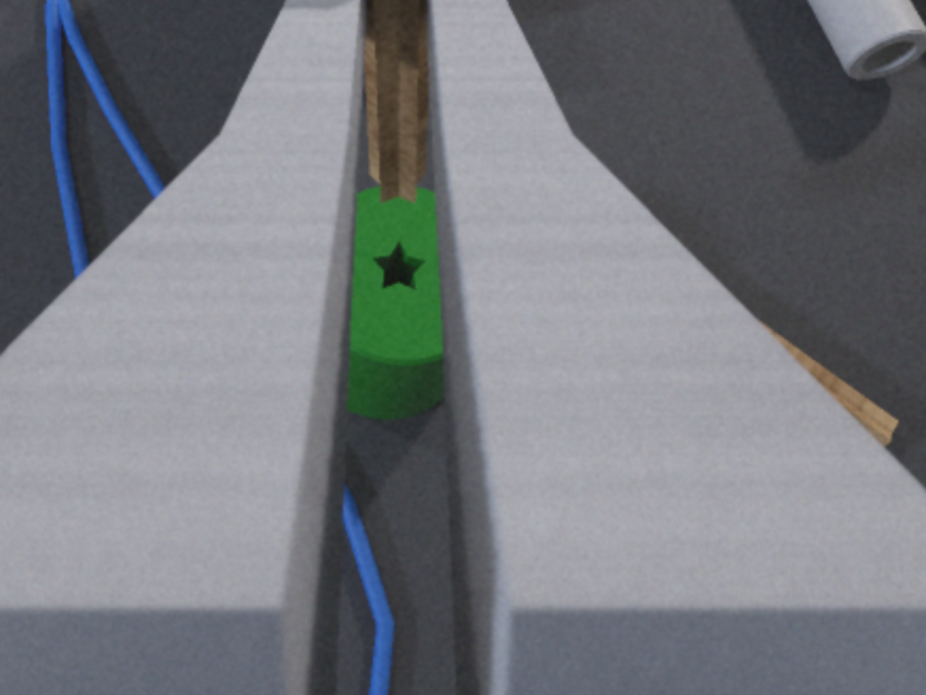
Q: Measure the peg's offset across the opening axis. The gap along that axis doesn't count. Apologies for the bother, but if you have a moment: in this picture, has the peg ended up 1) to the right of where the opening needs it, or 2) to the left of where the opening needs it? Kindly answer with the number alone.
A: 2
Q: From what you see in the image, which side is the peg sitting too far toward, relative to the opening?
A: The left
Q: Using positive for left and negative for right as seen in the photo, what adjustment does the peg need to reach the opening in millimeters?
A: -3 mm
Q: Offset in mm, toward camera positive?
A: -4 mm
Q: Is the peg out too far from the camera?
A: Yes
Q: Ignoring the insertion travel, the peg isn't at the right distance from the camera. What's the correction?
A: Bring it closer to the camera.
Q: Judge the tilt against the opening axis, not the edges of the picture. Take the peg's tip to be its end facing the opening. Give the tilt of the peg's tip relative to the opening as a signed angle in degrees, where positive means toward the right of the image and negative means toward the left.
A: +6°
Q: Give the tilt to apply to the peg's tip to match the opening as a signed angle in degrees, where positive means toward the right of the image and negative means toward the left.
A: -6°
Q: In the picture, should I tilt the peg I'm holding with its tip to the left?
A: Yes
